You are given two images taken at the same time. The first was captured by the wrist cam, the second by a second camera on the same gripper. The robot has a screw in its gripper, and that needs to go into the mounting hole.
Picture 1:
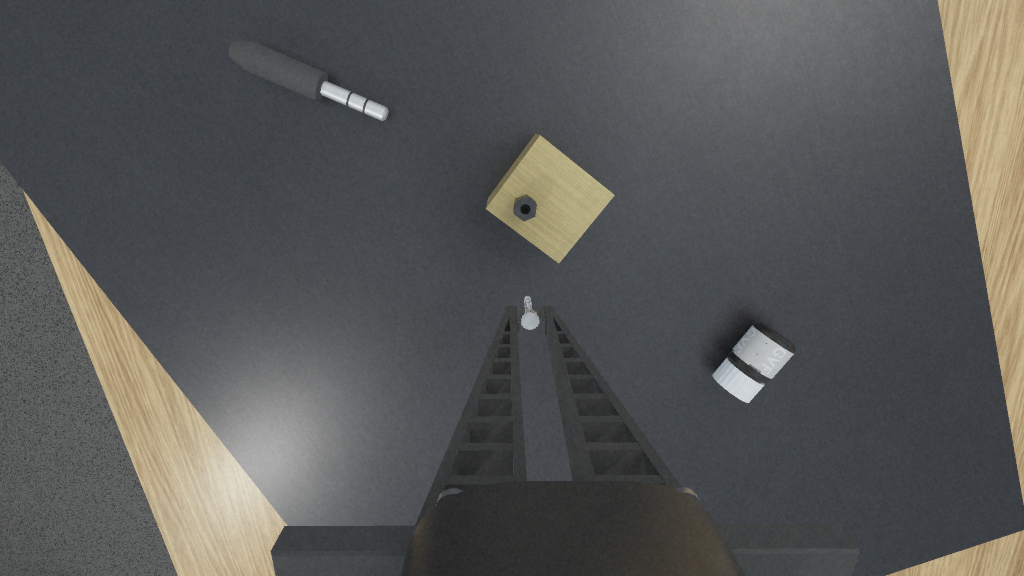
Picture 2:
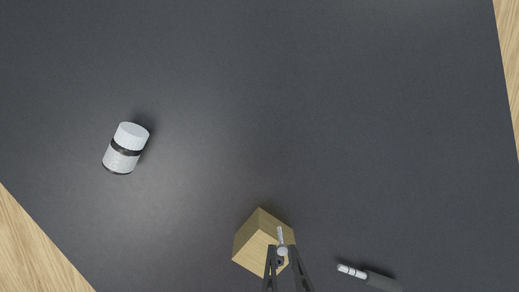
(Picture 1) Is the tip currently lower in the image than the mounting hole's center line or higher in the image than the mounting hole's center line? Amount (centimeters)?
Lower, 3.7 cm
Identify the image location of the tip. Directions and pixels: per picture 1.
(527, 299)
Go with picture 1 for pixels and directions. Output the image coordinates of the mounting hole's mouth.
(525, 209)
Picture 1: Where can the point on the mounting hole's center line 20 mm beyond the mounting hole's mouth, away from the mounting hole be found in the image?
(527, 218)
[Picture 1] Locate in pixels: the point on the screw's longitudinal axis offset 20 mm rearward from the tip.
(529, 317)
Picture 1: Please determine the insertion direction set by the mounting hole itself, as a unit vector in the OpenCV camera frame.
[0.00, -0.32, 0.95]
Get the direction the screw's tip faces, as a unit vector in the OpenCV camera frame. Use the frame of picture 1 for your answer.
[0.00, -0.32, 0.95]
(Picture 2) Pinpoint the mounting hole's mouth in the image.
(278, 262)
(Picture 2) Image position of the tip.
(279, 227)
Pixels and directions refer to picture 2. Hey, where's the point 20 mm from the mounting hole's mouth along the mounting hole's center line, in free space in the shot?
(280, 283)
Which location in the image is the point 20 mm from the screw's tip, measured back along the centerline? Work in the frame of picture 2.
(281, 246)
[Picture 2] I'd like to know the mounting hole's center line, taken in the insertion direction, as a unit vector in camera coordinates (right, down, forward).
[0.00, -0.31, 0.95]
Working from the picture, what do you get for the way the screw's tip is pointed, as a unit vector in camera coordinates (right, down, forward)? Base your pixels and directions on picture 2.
[0.00, -0.31, 0.95]
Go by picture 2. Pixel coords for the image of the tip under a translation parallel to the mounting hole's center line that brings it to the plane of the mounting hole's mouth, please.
(278, 222)
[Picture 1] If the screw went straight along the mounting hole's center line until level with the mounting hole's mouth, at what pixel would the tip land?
(526, 294)
